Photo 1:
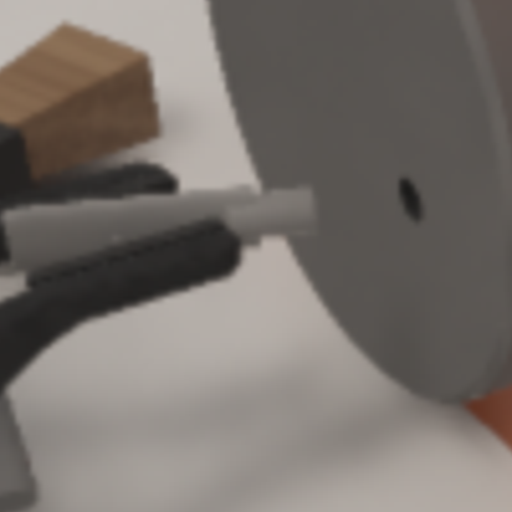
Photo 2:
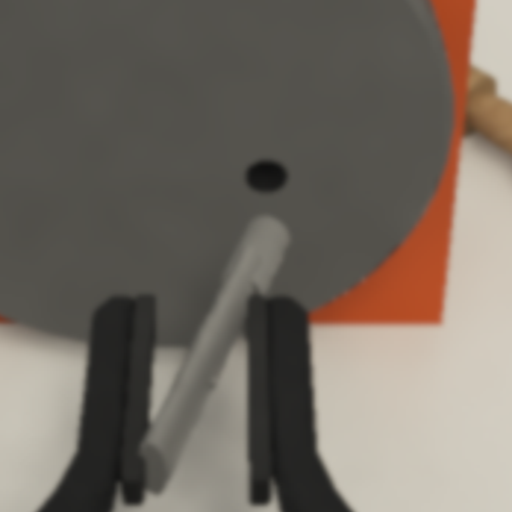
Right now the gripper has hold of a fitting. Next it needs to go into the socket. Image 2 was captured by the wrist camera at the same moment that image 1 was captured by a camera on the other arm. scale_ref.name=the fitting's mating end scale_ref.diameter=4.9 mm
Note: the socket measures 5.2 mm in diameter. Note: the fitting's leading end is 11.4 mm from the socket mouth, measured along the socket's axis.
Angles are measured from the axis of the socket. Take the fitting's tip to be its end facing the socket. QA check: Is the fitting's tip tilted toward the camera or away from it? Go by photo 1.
The tip is tilted 18.7° toward the camera.

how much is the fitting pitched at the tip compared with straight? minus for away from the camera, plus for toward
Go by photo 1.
+18.7°

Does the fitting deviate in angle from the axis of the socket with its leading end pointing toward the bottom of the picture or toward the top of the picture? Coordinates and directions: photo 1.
Down

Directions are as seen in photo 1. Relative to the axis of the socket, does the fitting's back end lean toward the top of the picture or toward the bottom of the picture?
Up

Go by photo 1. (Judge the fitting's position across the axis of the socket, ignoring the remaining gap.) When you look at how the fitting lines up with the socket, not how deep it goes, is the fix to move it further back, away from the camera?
Yes

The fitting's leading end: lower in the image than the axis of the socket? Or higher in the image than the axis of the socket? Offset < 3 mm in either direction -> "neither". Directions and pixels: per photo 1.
neither

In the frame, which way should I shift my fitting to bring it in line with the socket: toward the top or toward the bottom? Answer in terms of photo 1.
bottom

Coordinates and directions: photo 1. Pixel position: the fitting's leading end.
(314, 209)

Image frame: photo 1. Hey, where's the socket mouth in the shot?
(410, 199)

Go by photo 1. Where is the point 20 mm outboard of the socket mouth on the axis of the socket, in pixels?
(243, 250)

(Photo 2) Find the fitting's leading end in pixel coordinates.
(269, 232)

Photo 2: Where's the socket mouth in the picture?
(266, 176)

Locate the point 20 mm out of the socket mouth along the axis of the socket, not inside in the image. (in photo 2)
(270, 308)

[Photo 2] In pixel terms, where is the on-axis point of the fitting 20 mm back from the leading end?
(200, 372)

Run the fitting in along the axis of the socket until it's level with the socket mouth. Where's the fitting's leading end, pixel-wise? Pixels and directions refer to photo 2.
(267, 161)

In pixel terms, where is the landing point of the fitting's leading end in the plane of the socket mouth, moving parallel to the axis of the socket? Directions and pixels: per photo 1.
(409, 181)
